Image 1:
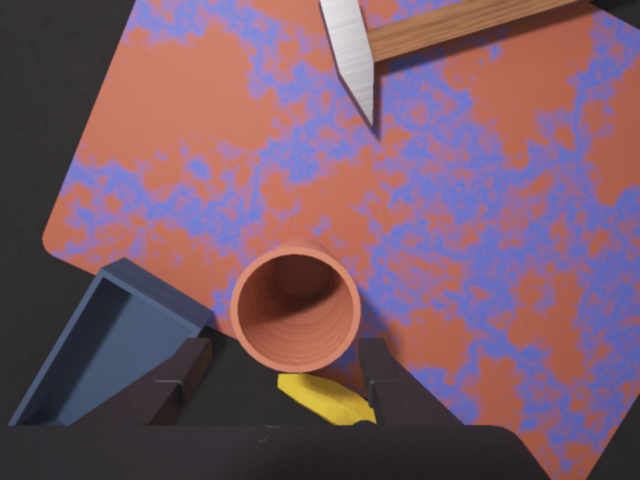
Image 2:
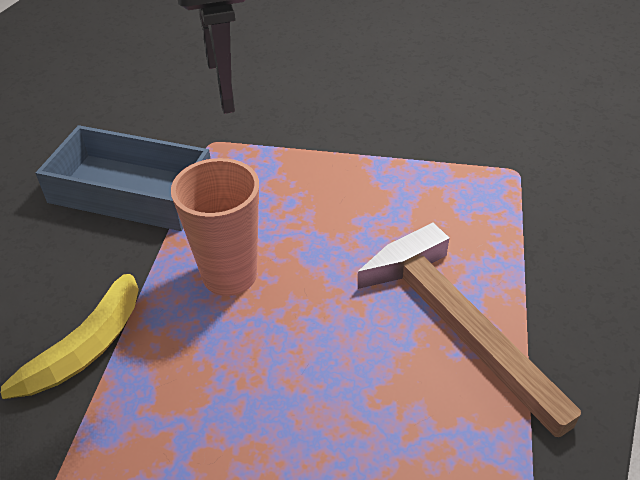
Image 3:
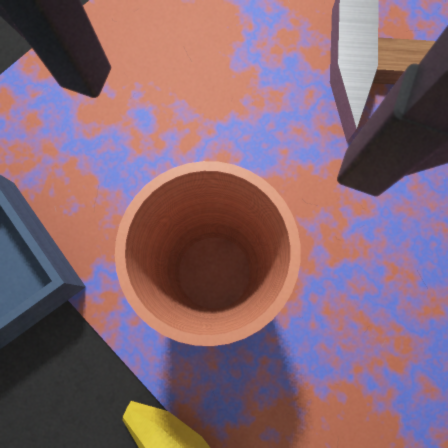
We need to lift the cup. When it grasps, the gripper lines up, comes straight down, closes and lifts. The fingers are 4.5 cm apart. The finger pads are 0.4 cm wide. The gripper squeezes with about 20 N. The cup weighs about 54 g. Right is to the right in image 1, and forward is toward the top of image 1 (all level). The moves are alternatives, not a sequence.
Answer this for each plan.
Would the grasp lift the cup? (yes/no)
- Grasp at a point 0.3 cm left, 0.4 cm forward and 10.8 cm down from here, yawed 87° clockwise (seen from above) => yes
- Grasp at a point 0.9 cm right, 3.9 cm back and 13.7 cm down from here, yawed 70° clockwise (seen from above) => yes
